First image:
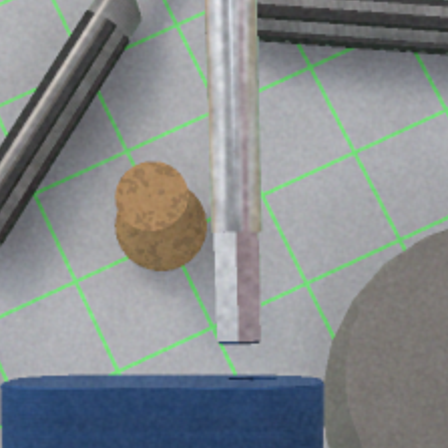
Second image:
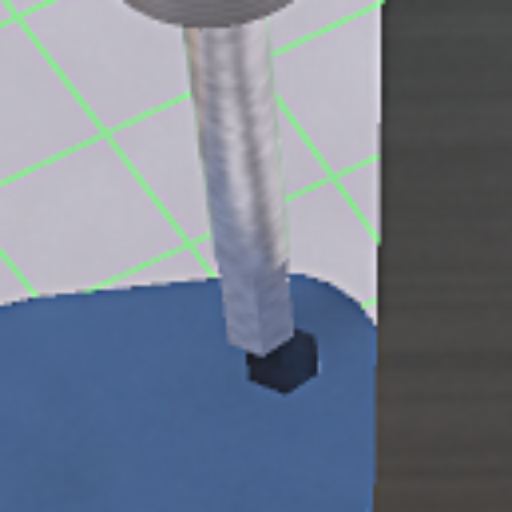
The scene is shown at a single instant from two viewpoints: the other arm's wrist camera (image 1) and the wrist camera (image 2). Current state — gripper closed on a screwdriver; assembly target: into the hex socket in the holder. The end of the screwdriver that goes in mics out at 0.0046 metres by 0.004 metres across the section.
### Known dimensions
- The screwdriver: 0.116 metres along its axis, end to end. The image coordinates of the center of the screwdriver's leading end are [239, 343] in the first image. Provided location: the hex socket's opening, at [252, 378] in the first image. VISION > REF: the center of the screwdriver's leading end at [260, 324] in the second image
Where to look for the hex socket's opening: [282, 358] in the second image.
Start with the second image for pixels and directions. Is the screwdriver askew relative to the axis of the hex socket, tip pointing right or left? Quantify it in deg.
Right, 1°
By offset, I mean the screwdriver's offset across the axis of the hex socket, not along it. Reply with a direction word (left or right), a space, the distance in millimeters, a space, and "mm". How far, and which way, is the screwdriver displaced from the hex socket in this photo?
left 1.2 mm
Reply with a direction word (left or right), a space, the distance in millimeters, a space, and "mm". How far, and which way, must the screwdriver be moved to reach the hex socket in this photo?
right 1.2 mm
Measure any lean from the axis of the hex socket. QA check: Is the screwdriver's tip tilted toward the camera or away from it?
The tip is tilted 2° away from the camera.
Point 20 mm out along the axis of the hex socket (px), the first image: [251, 154]
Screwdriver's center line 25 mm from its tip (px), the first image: [232, 60]
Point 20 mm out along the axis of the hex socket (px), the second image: [271, 185]
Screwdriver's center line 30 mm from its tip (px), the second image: [229, 59]
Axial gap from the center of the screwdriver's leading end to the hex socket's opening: 0.32 cm
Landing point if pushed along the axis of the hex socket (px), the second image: [262, 350]
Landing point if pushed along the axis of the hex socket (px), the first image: [239, 378]
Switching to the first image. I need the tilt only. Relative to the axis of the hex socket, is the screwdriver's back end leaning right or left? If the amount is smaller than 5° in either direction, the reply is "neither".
neither
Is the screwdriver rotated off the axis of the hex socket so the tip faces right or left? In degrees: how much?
Right, 1°
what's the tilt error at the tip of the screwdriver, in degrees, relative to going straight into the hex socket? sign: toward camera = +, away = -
-2°
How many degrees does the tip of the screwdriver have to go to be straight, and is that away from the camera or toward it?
2°, toward the camera
